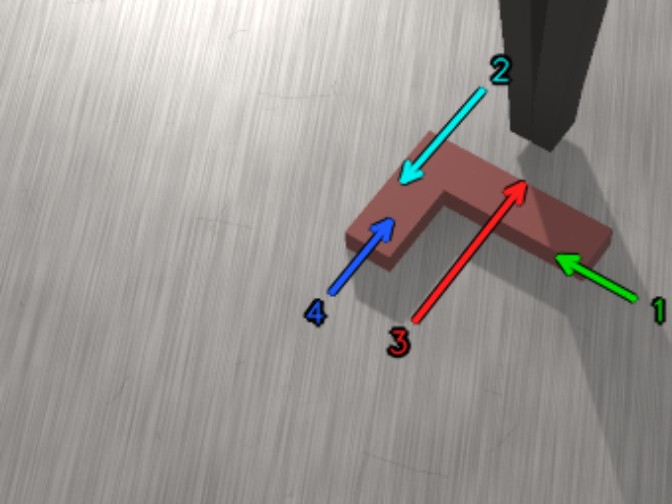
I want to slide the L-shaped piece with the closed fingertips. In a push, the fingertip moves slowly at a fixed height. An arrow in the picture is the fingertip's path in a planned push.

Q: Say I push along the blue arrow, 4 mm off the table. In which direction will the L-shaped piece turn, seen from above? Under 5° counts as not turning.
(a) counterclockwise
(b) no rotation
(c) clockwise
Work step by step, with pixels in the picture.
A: The push goes from (331, 292) to (389, 221).
In the picture, it goes mostly up.
The center of mass is at (471, 209).
The push's line passes left of the center of mass.
Pushing up, left of the center of mass, turns it clockwise.
Answer: c
